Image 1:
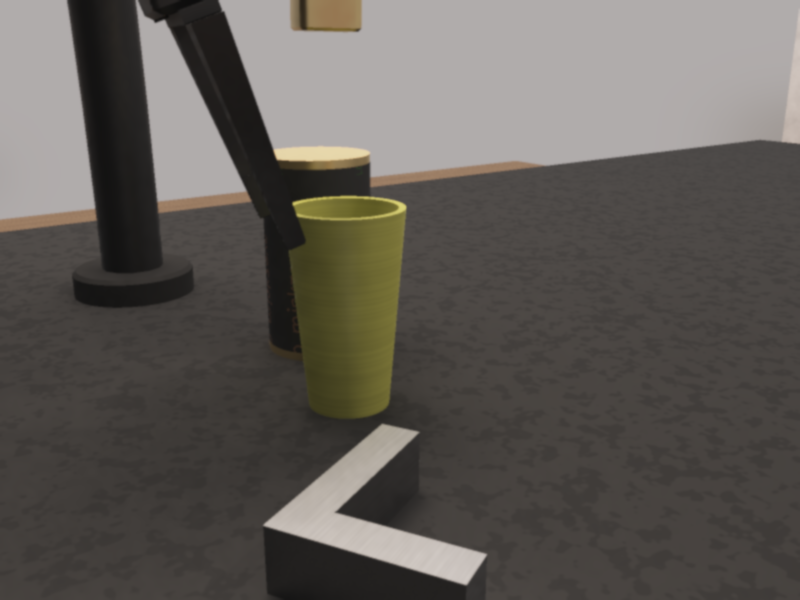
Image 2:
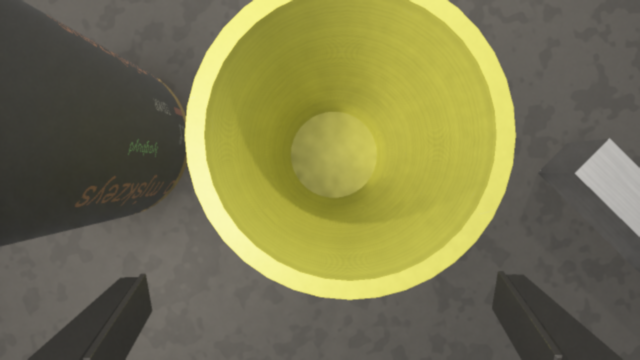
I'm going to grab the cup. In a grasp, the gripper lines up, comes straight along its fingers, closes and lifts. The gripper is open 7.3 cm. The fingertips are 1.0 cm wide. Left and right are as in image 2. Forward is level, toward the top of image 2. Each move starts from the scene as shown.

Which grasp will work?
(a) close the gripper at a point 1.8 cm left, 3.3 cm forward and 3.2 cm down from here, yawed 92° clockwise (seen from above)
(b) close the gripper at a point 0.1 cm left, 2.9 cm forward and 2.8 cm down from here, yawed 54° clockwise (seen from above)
(b)
